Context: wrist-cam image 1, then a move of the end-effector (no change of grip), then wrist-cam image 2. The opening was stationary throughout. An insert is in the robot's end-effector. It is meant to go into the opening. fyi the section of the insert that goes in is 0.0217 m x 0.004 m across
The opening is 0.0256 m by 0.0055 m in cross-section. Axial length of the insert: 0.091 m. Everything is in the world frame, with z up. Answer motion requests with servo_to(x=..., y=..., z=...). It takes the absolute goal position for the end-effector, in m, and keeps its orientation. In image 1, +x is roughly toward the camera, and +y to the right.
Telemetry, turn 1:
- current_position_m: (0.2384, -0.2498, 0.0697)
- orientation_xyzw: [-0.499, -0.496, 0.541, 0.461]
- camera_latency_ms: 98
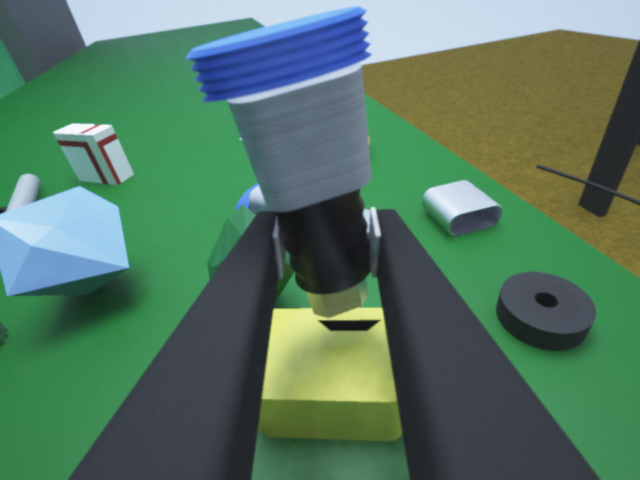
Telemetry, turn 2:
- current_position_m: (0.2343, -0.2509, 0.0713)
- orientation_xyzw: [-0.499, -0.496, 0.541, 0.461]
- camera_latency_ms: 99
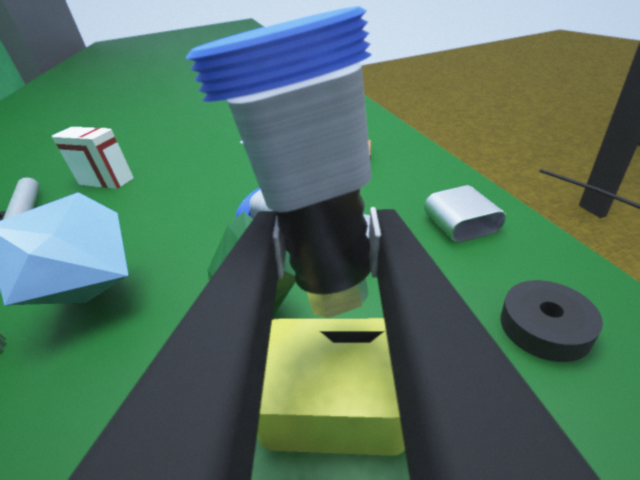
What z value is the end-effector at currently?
0.0713 m

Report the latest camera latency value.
99 ms

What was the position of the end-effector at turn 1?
(0.2384, -0.2498, 0.0697)

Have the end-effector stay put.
servo_to(x=0.2343, y=-0.2509, z=0.0713)
